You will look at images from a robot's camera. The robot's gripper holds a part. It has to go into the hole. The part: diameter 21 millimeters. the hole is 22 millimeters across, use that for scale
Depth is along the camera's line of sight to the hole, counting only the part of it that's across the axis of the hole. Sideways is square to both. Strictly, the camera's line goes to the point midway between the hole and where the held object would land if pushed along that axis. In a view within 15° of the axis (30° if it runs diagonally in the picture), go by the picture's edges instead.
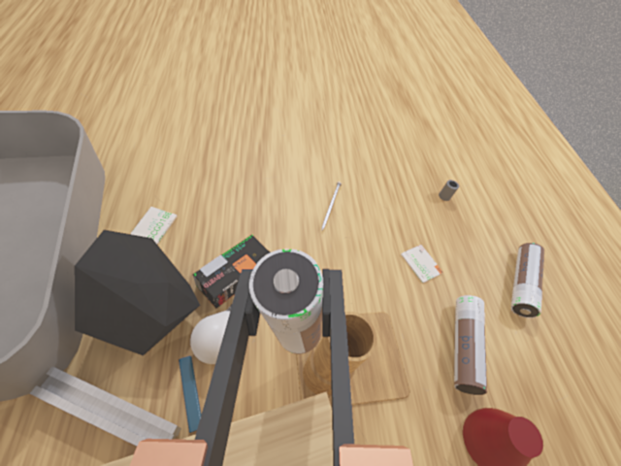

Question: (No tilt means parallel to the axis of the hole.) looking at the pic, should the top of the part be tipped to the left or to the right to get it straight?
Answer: right
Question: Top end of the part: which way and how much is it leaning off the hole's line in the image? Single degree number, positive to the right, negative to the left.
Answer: -4°
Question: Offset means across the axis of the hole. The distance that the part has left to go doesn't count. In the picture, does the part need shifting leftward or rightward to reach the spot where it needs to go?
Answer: It needs shifting rightward.
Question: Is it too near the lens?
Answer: Yes
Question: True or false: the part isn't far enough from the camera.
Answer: True
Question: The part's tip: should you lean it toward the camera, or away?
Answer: toward
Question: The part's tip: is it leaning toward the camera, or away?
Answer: away
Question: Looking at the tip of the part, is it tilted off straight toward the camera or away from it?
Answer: Away
